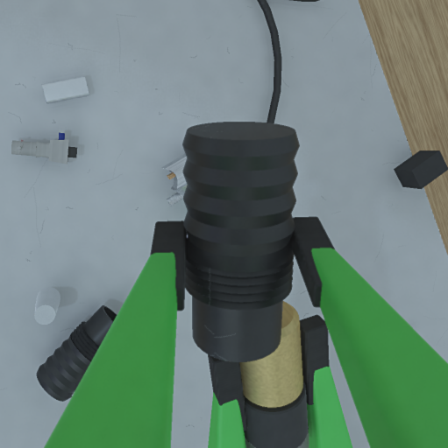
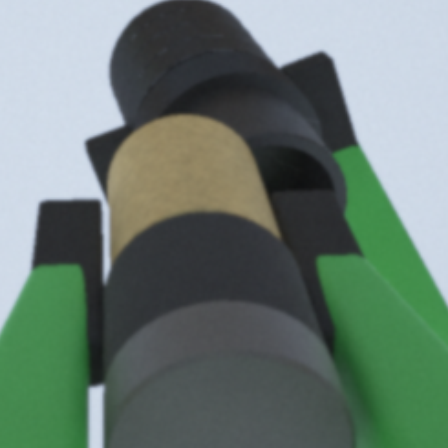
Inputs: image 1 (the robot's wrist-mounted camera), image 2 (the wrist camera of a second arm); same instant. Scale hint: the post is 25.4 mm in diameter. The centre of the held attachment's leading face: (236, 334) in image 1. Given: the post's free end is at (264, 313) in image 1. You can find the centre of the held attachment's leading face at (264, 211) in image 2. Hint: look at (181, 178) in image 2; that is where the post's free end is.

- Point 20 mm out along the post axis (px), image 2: (173, 130)
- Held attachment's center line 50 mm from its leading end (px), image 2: (199, 98)
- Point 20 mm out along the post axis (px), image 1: (260, 268)
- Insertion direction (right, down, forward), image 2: [0.02, 0.40, -0.92]
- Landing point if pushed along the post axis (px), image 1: (236, 339)
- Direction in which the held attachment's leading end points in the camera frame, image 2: [0.16, 0.42, -0.89]
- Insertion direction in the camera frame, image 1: [0.13, 0.93, 0.35]
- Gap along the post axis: 2.2 mm
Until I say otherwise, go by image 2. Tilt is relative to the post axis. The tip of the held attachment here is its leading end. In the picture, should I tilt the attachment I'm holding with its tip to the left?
Yes
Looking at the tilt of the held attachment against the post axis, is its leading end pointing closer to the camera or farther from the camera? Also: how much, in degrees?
Farther, 4°
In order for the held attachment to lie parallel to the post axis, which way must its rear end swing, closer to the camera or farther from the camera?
Farther
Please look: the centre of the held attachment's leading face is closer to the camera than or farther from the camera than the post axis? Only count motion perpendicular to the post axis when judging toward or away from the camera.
Farther
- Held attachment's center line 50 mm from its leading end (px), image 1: (239, 199)
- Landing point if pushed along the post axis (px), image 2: (266, 217)
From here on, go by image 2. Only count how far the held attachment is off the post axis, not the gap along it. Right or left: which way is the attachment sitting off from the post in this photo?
right
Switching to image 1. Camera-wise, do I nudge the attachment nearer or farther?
farther
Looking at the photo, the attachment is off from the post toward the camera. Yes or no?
Yes
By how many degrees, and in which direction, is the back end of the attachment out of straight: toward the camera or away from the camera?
5°, away from the camera
